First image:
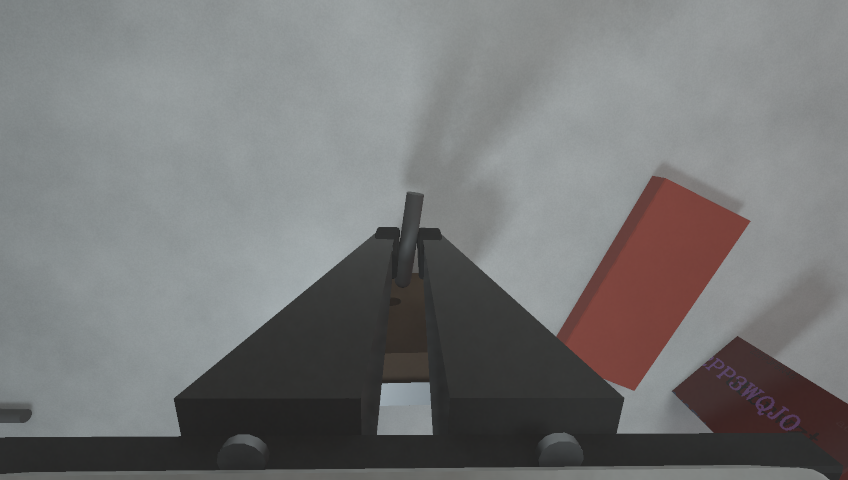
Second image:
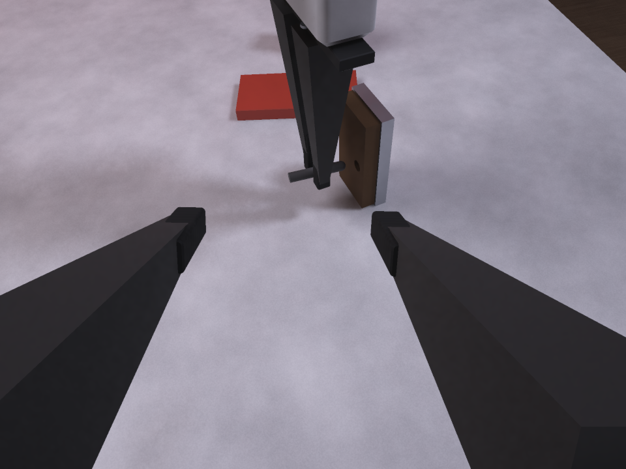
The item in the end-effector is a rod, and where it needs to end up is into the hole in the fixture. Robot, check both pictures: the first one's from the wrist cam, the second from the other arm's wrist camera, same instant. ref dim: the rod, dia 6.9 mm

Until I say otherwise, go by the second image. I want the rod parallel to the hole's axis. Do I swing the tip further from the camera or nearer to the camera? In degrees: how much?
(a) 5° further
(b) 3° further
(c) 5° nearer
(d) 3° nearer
a
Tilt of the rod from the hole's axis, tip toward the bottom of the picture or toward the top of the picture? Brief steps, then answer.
Tip at [345, 164]
30 mm back along its center line: [302, 174]
If it were straight, that would be at [305, 179]
The difference has a component of 5.2 px toward the top of the picture
At about 1.5 px/mm, that's 5.2 / 1.5 = 3.5 mm
Its back end leans asin(3.5 / 30) = 7° that way, so its tip points toward the bottom of the picture
Answer: down
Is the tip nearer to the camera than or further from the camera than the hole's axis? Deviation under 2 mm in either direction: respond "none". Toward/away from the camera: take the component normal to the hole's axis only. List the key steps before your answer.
The second image: tip at [345, 164], hole at [357, 165]
The first image: tip at [401, 286], hole at [391, 301]
Let g be the gap along the axis, d the offset away from the second image's camera, and s the offset downward in the second image
s ≈ -3.4 mm
In the second image it looks 7.2 mm out along the axis: 0.94 g + 0.34 d = 7.2
In the first image it looks 4.4 mm across the axis (right is positive): 0.71 d - 0.71 s = 4.4
Solving: g = 6.6 mm, d = 2.8 mm
Answer: further
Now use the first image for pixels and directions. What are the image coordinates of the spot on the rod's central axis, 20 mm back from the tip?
[408, 241]
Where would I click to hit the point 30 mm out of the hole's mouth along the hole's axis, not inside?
[389, 232]
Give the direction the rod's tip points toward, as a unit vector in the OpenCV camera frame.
[-0.15, 0.95, 0.28]
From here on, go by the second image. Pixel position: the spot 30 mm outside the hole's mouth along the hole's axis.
[316, 180]
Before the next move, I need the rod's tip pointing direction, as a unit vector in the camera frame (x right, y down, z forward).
[0.96, -0.24, 0.13]
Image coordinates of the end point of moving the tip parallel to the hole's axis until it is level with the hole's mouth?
[354, 161]
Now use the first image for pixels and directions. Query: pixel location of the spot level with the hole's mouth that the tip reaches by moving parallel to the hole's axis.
[401, 301]
